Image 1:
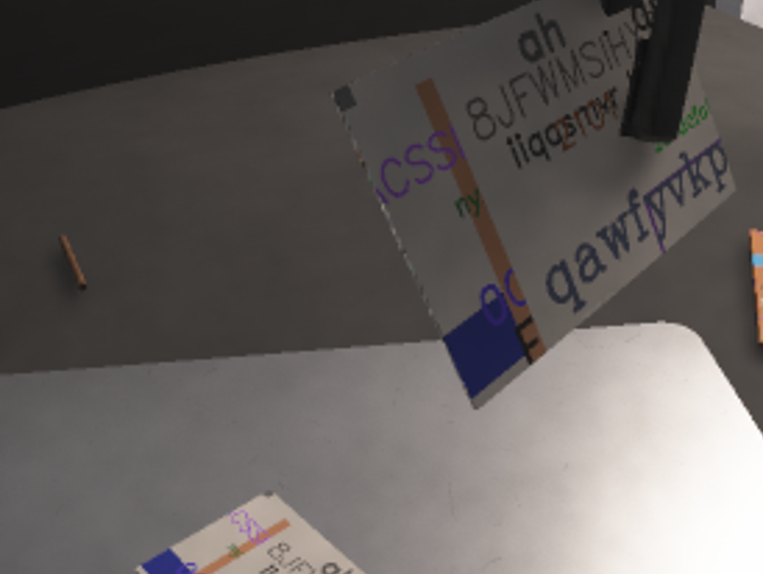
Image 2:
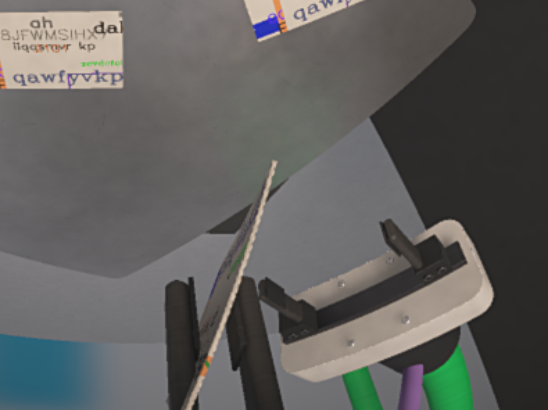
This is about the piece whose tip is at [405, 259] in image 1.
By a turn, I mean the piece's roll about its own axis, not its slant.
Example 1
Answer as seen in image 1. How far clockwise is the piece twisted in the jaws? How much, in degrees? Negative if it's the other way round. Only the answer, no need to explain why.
-23
